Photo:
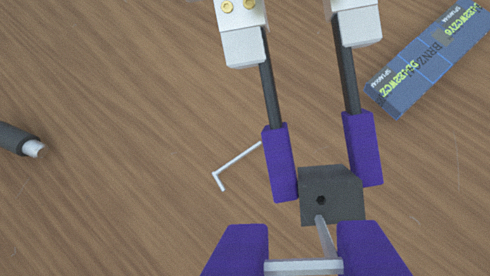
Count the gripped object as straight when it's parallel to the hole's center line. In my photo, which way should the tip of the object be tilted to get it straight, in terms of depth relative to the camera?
Toward the camera

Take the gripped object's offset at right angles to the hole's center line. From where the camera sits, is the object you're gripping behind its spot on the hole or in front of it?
Behind

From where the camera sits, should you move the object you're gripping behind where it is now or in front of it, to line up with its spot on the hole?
In front

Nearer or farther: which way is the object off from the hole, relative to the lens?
Farther

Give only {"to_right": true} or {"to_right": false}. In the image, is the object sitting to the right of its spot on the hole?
{"to_right": false}
